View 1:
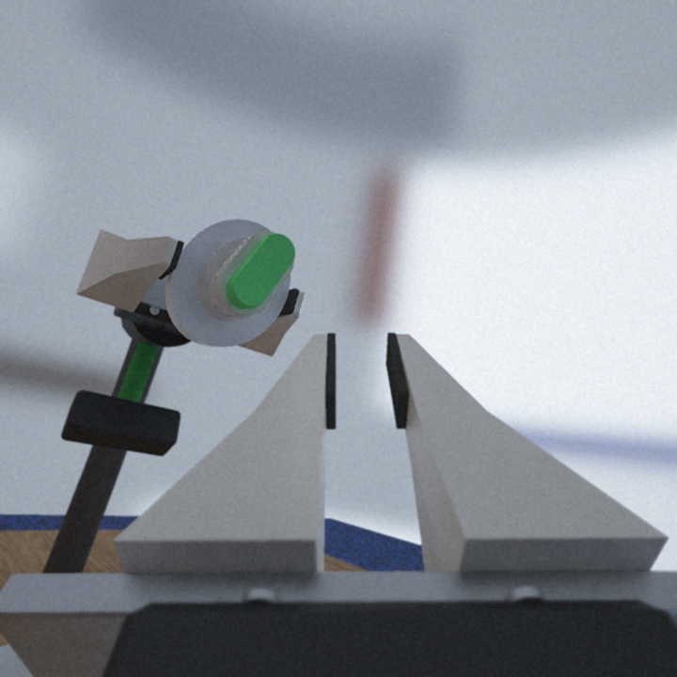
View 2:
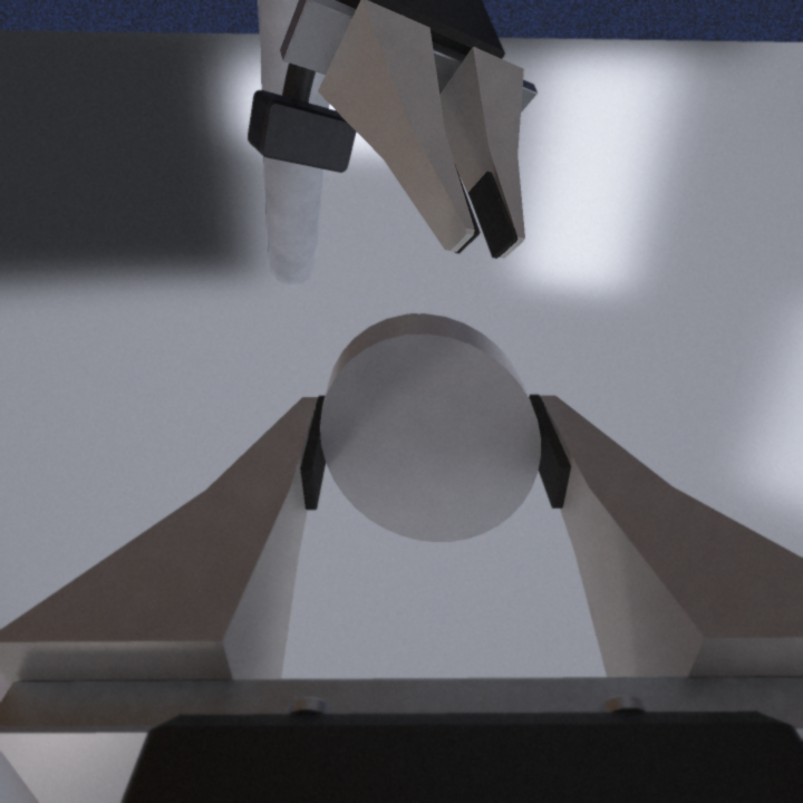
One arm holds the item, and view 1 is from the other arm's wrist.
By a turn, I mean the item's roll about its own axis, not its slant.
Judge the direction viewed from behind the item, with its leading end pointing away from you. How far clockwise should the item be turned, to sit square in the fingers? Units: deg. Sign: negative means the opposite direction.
20
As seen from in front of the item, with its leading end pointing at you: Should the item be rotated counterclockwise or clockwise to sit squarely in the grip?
counterclockwise
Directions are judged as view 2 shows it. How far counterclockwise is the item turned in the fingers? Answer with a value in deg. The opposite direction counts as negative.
20
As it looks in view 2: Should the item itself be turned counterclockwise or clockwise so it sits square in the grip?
clockwise
